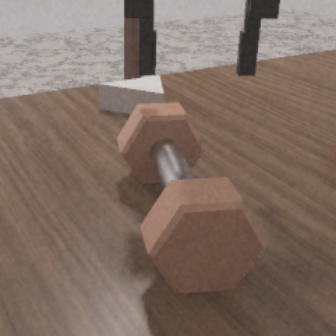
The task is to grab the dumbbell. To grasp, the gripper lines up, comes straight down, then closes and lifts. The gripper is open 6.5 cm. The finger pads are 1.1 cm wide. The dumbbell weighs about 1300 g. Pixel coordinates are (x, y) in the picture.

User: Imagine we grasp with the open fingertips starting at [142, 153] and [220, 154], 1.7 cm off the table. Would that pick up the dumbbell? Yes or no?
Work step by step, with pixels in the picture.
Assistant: Way in: a finger hits the dumbbell at [140, 108].
Answer: No
